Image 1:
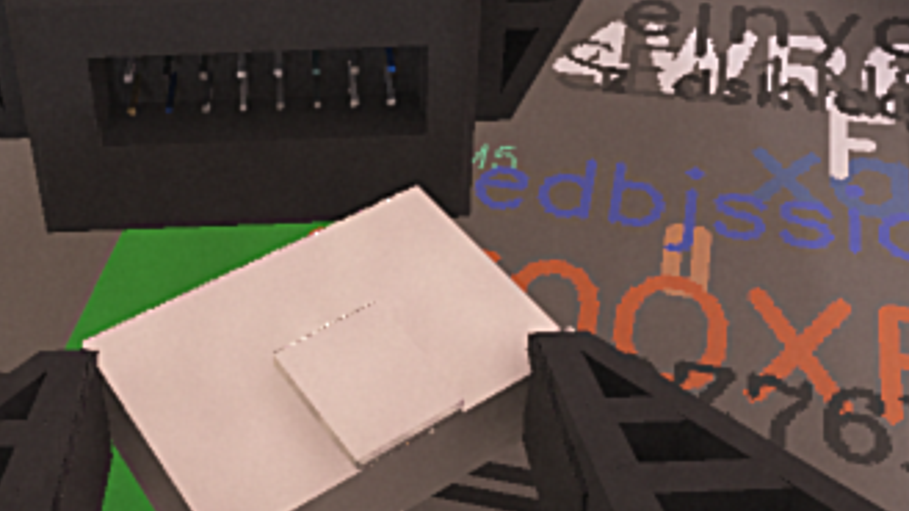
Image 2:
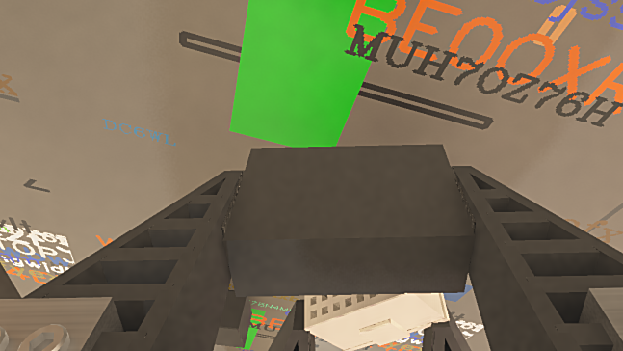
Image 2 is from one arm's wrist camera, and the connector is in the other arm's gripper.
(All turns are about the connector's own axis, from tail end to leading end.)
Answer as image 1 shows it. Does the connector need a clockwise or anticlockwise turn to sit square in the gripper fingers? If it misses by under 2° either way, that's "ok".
Anticlockwise
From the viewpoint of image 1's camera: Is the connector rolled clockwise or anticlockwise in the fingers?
Clockwise
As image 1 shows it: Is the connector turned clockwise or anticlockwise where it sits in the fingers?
Clockwise
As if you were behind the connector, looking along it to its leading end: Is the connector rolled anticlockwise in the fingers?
No
